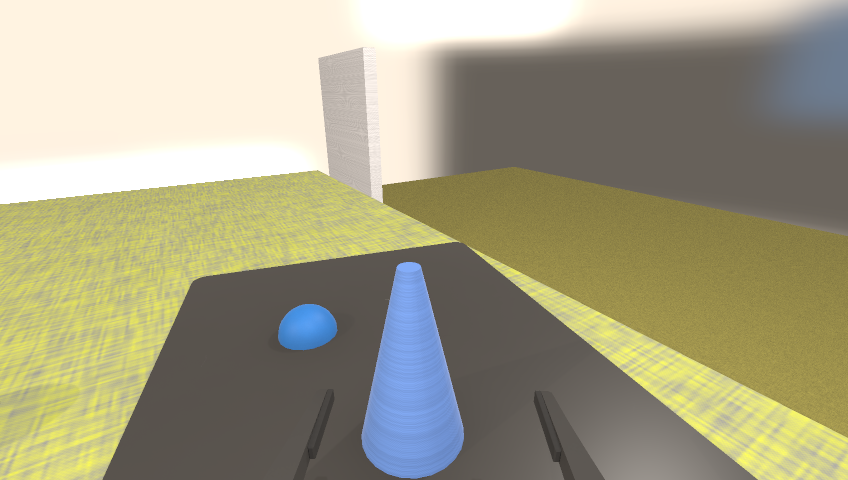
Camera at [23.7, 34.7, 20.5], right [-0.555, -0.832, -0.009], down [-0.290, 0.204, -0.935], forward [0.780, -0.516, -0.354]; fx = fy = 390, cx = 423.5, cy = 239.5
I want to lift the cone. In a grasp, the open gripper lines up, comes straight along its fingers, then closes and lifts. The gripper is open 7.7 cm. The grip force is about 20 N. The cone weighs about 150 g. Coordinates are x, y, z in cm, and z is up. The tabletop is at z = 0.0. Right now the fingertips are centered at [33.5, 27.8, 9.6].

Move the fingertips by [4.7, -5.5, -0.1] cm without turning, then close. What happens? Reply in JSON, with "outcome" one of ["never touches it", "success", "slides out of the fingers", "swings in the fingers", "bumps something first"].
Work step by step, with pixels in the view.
Open fingertips: [397, 304] and [536, 305]
Their height above the table: 9.5 cm
Way in: a finger hits the cone at [394, 314].
Answer: {"outcome": "bumps something first"}
